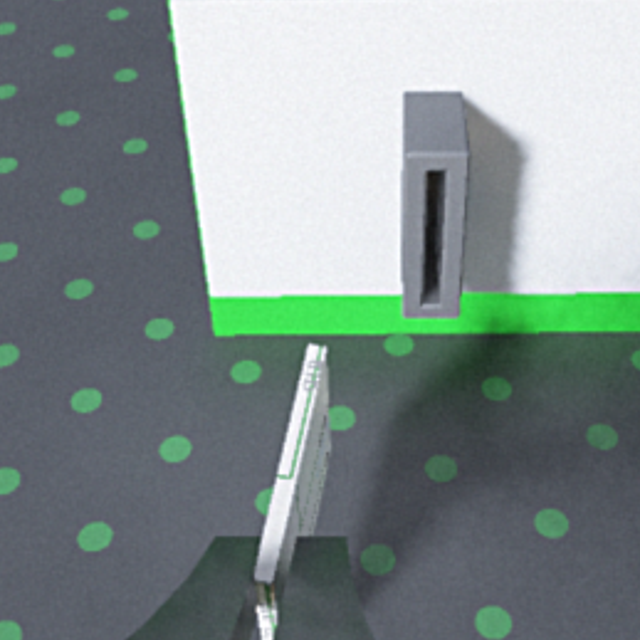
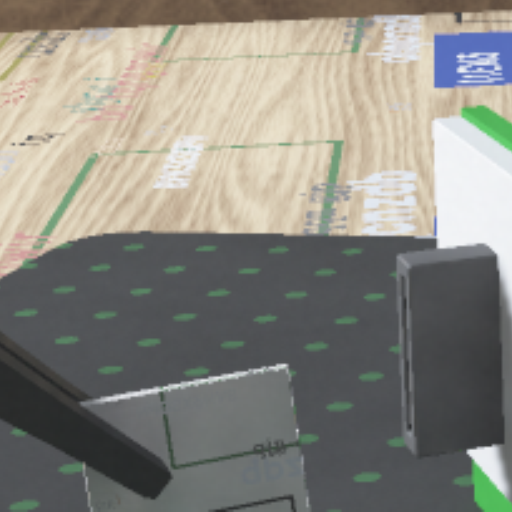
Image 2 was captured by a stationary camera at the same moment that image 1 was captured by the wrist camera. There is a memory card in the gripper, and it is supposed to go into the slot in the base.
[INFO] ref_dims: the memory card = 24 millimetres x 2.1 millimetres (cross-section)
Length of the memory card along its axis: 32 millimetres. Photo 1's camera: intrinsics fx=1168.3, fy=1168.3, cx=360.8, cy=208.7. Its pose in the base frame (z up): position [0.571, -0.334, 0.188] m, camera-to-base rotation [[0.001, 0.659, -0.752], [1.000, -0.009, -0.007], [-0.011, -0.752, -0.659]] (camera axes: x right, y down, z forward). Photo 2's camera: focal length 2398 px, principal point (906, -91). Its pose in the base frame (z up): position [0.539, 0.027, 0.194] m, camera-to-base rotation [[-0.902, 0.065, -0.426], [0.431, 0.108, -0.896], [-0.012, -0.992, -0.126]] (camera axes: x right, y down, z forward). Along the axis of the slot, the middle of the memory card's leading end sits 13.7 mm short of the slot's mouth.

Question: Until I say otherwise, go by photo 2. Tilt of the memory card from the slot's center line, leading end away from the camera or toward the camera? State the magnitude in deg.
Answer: toward, 11°
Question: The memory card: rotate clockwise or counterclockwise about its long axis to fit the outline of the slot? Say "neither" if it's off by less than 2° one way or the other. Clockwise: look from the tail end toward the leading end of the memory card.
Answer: neither
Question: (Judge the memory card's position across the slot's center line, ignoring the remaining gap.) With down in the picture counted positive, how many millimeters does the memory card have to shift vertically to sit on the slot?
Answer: -10.0 mm
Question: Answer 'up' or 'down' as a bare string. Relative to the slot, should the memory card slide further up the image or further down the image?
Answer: up
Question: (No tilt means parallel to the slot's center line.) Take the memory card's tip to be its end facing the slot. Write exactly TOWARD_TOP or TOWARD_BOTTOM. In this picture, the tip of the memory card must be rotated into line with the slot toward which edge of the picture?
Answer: TOWARD_BOTTOM
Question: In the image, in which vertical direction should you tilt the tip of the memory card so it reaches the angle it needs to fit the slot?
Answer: Down
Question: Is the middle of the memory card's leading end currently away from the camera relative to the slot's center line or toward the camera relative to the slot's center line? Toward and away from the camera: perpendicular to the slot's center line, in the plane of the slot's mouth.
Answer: away
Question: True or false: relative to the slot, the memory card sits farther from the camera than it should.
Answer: True
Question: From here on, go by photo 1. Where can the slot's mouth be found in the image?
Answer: (434, 242)
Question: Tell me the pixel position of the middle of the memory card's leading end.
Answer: (321, 398)
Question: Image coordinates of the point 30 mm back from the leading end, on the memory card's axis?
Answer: (273, 612)
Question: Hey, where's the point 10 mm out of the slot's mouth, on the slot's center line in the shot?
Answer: (438, 296)
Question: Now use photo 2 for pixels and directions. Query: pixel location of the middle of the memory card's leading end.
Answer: (299, 438)
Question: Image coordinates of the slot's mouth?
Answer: (405, 356)
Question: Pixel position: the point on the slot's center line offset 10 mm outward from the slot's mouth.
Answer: (340, 365)
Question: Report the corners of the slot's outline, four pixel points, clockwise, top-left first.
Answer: (400, 276), (404, 280), (410, 435), (406, 430)
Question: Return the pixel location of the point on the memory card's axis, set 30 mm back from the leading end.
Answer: (99, 477)
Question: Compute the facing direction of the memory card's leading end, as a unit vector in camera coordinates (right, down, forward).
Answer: [0.96, -0.14, 0.26]
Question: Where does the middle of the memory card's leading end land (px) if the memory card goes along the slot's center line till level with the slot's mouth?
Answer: (386, 424)
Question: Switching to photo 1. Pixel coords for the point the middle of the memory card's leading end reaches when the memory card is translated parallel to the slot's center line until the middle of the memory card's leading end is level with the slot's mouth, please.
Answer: (323, 324)
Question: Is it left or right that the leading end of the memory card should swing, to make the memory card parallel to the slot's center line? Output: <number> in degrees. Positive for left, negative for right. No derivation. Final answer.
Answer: 9
